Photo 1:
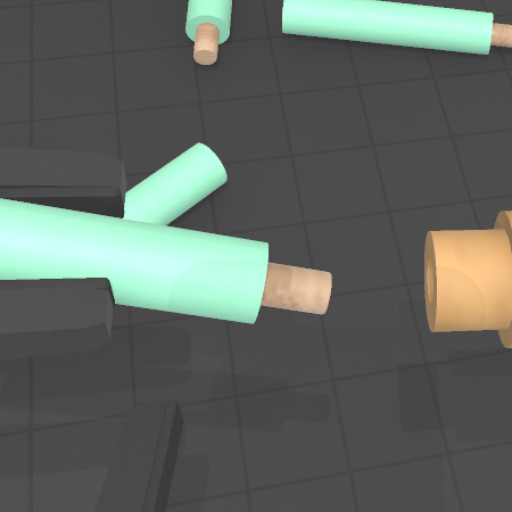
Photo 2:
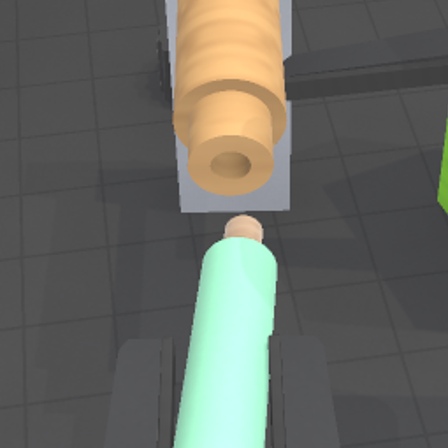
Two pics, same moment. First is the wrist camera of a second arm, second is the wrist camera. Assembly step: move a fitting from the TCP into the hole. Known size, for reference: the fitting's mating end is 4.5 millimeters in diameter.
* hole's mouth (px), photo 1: (430, 281)
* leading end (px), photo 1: (327, 293)
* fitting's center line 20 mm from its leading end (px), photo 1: (133, 263)
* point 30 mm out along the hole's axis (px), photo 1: (145, 289)
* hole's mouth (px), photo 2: (230, 166)
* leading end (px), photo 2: (244, 230)
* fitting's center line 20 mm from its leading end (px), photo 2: (230, 344)
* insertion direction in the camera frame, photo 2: [-0.01, -0.65, 0.76]
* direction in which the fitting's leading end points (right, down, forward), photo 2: [0.08, -0.47, 0.88]
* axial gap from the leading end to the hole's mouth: 11 mm
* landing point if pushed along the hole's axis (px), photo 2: (242, 162)
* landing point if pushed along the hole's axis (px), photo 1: (432, 290)
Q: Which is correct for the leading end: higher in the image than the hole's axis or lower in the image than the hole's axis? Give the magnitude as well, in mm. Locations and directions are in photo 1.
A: 1 mm lower
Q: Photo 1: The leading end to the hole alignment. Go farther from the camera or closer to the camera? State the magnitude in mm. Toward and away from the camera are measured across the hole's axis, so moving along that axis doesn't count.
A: 1 mm farther
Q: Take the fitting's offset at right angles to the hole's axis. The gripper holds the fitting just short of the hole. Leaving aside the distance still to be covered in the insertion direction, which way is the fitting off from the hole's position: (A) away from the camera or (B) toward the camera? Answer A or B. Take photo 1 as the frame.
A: B
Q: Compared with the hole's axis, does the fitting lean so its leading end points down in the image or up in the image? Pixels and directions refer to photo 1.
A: down
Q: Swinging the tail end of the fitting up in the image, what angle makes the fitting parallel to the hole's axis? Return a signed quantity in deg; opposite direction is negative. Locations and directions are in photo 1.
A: -11
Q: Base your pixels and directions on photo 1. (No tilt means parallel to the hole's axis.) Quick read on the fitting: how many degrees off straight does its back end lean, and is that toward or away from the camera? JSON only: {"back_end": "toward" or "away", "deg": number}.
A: {"back_end": "toward", "deg": 8}
